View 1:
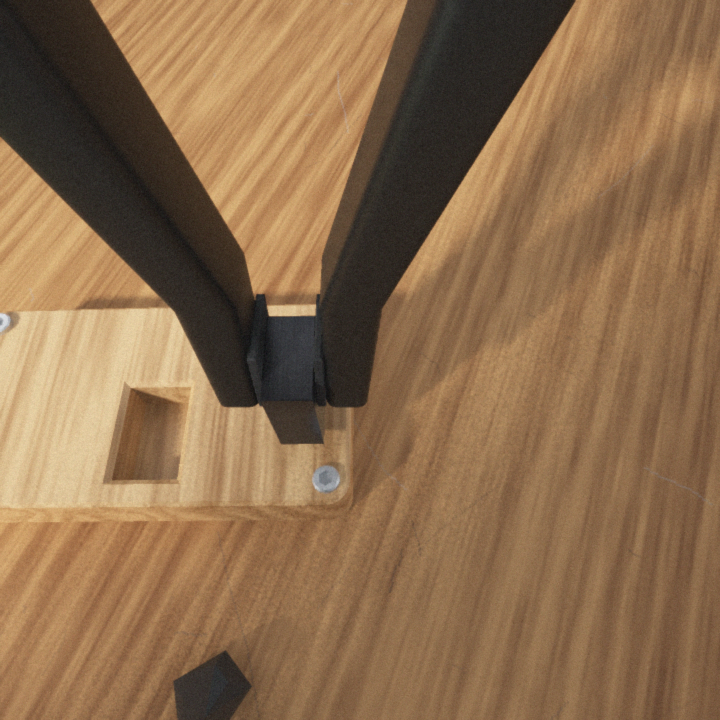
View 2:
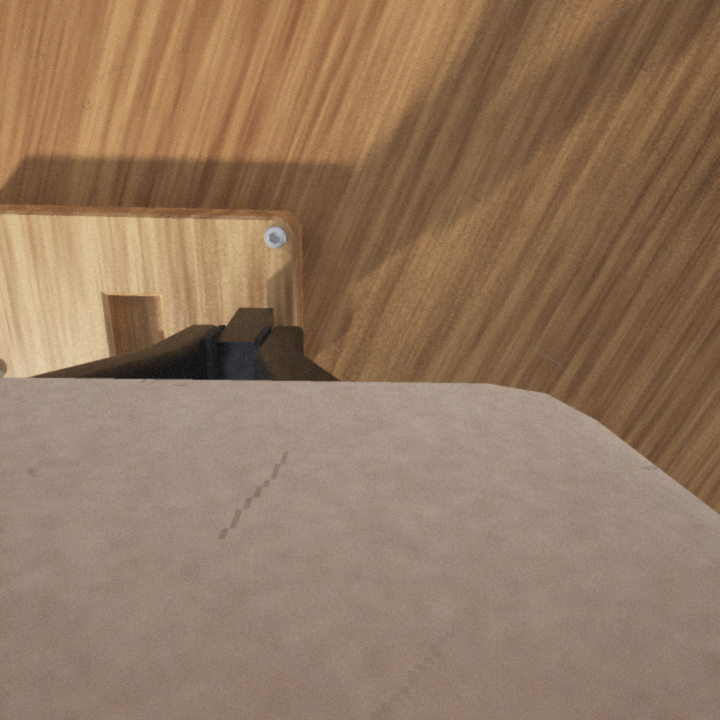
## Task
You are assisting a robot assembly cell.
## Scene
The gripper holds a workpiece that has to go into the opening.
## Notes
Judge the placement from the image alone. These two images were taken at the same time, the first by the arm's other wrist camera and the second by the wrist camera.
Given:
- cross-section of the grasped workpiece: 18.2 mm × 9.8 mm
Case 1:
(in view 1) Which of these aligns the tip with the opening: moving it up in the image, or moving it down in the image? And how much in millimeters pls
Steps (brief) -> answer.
Tip at (304, 407), opening at (151, 429)
Gap along the axis ≈ 6.6 mm
Pushed straight in, it lands at (307, 417)
Its miss has a component of 10.3 px up in the image
Scale that way ≈ 3.85 px/mm
Offset = 10.3 / 3.85 = 2.7 mm
Final answer: 2.7 mm down
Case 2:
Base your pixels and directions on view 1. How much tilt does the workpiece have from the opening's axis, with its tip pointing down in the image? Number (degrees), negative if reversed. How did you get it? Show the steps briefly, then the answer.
Tip at (304, 407)
20 mm back along its center line: (293, 372)
If it were straight, that would be at (292, 369)
The difference has a component of 2.7 px down in the image
At about 4.41 px/mm, that's 2.7 / 4.41 = 0.6 mm
Its tail end leans asin(0.6 / 20) = 2° that way, so its tip points up in the image
Final answer: -2
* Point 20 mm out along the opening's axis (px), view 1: (117, 397)
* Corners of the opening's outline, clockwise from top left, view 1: (128, 385), (189, 384), (175, 477), (109, 478)
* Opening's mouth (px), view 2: (136, 335)
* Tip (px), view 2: (257, 337)
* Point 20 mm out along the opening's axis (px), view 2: (108, 358)
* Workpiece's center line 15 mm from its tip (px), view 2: (248, 357)
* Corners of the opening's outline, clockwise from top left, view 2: (105, 296), (158, 297), (166, 372), (116, 371)
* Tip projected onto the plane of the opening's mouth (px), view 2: (262, 330)
